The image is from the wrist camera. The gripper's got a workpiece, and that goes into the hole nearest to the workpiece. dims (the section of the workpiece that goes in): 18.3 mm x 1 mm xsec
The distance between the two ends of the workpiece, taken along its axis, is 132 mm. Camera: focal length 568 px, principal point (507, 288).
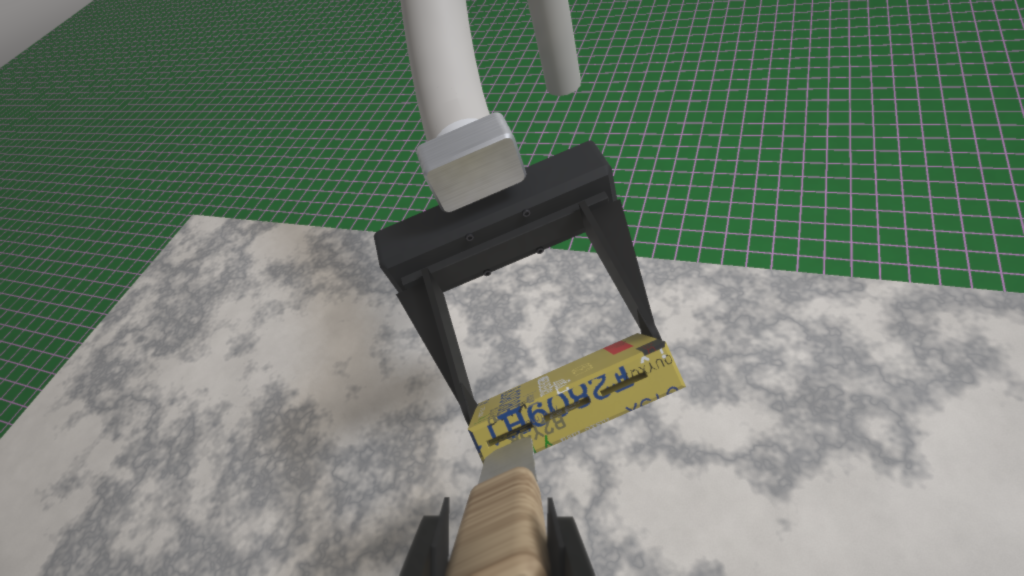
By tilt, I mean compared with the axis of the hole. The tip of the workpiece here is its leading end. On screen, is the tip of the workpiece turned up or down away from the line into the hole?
down
